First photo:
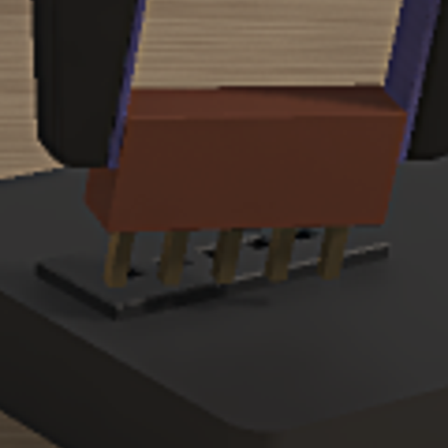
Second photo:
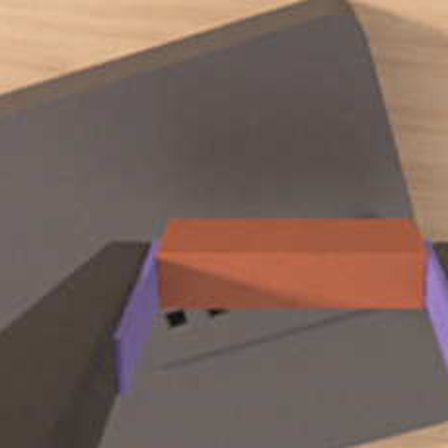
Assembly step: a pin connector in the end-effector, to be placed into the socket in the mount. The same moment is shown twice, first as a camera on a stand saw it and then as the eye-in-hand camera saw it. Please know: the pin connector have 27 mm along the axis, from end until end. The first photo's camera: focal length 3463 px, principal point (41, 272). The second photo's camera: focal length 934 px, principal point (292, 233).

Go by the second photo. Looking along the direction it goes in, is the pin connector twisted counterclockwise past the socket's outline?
No.
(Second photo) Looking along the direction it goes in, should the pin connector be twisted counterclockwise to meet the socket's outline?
Yes.
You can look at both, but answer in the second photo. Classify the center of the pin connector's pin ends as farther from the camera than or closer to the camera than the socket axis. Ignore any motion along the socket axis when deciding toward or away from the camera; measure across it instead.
Closer
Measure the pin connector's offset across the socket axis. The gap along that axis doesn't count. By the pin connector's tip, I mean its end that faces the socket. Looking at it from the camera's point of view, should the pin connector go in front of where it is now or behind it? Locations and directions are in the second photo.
behind
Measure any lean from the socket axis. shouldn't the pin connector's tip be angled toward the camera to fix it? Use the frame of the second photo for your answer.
yes
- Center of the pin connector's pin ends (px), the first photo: (221, 278)
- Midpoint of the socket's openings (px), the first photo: (215, 251)
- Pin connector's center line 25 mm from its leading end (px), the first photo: (254, 114)
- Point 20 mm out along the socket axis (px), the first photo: (229, 118)
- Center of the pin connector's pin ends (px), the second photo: (292, 225)
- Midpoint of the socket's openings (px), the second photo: (257, 297)
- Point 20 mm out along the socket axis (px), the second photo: (257, 355)
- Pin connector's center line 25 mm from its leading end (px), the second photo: (292, 276)
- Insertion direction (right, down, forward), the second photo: [-0.04, -0.43, 0.90]
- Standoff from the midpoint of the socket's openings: 3 mm
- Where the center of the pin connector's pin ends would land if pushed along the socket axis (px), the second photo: (291, 218)
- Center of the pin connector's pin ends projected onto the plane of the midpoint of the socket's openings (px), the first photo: (219, 299)
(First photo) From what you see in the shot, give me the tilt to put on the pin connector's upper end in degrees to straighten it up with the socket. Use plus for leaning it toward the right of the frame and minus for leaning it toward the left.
-5°
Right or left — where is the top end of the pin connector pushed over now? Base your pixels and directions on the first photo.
It is pushed over to the right.
